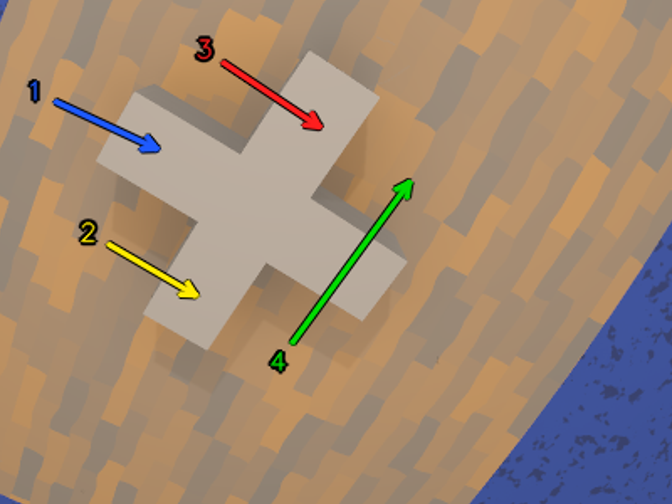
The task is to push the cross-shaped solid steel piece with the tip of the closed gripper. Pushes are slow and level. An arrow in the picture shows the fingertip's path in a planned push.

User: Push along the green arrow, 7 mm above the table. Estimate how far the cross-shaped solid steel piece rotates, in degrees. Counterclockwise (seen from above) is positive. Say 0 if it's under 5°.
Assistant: 47

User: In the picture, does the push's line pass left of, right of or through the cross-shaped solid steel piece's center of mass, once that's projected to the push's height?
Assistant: Right of it

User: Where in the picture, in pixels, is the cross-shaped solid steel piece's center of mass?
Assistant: [256, 198]

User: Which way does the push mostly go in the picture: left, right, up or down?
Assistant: up
